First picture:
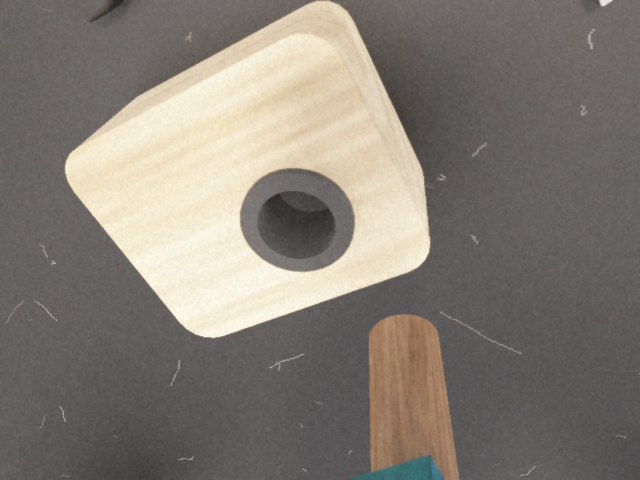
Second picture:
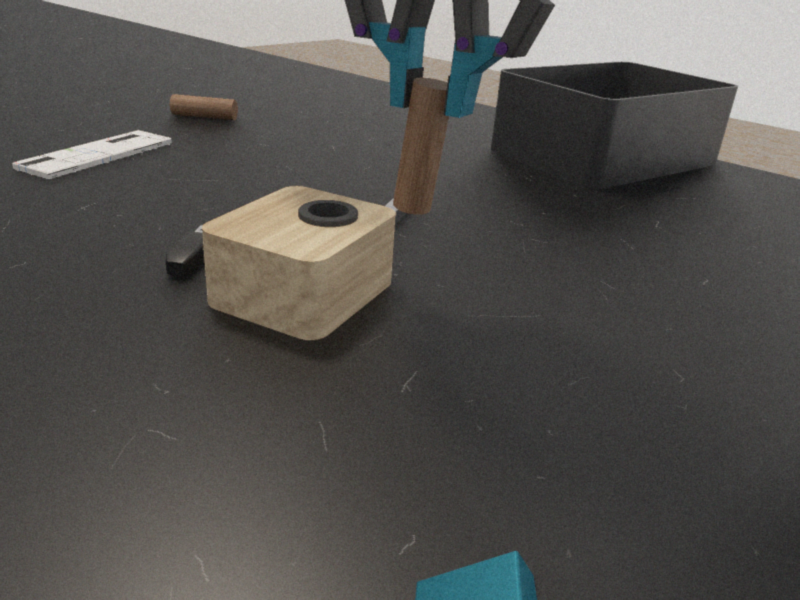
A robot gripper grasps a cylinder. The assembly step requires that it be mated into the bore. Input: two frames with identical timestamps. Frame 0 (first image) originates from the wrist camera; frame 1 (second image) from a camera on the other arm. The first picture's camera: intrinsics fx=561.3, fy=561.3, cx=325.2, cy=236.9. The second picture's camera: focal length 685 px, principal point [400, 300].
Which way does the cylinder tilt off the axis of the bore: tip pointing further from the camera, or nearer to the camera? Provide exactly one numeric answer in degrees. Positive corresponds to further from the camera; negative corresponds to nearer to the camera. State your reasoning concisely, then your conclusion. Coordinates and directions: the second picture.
If it were straight, the cylinder would be seen about 70° from end-on
It's seen about 67° from end-on
Its rear end leans 70 - 67 = 3° nearer to the camera, so its tip points further from the camera
Final answer: 3
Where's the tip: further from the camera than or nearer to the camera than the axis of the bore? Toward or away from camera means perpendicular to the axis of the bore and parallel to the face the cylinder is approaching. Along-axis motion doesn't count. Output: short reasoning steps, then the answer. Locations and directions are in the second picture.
The second picture: tip at [411, 206], bore at [328, 209]
The first picture: tip at [403, 338], bore at [296, 226]
Let g be the gap along the axis, d the offset away from the second picture's camera, and s the offset to the right in the second picture
s ≈ 36.8 mm
In the second picture it looks 2.6 mm out along the axis: 0.93 g + 0.36 d - 0.02 s = 2.6
In the first picture it looks 19.3 mm out along the axis: 0.54 g - 0.8 d + 0.27 s = 19.3
Solving: g = 6.4 mm, d = -7.4 mm
Final answer: nearer
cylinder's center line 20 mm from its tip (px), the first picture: [409, 409]
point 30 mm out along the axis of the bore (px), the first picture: [272, 309]
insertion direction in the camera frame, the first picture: [0.10, -0.54, 0.84]
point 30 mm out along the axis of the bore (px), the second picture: [329, 144]
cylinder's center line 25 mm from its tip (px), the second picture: [421, 151]
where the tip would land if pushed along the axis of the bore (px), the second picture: [410, 220]
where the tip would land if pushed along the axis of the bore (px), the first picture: [403, 321]
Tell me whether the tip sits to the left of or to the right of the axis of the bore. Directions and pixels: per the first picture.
right
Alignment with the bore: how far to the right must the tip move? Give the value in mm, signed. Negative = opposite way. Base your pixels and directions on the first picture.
-28.0
